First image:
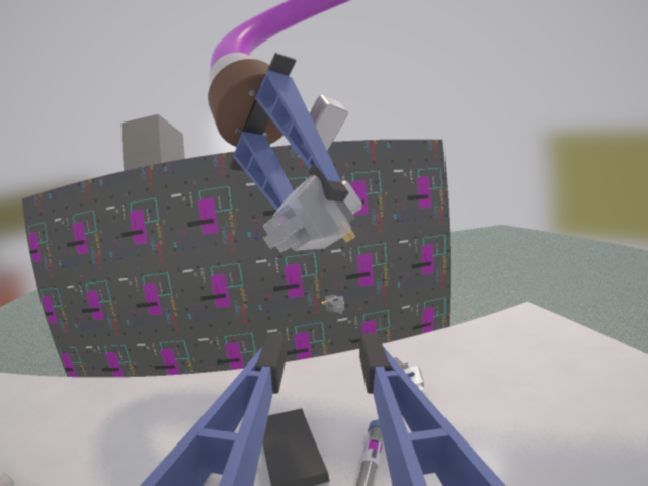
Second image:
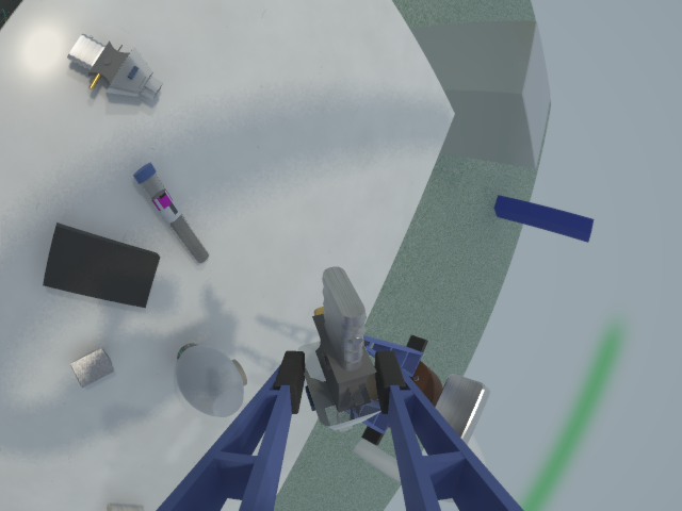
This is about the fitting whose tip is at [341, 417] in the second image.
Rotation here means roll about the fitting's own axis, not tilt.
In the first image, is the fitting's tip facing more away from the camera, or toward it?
Toward
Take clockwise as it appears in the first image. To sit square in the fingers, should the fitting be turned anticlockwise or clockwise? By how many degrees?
Anticlockwise, 19 degrees
